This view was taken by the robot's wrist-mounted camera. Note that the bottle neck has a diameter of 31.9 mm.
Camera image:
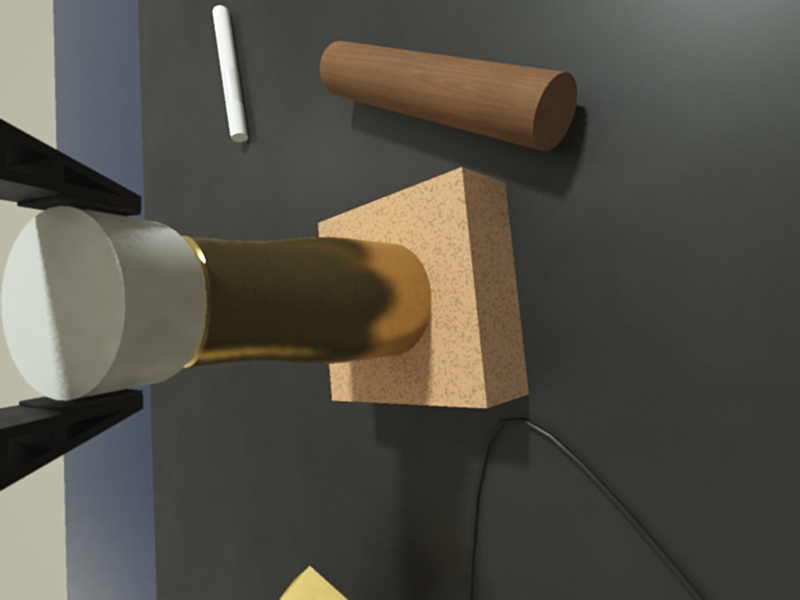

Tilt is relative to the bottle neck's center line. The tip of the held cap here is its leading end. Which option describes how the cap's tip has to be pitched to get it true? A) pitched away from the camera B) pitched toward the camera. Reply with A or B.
B
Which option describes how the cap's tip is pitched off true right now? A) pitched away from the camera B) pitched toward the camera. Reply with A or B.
A
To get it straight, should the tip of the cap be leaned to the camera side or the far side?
Lean it 21° to the camera side.
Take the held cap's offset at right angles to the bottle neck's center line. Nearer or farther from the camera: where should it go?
farther
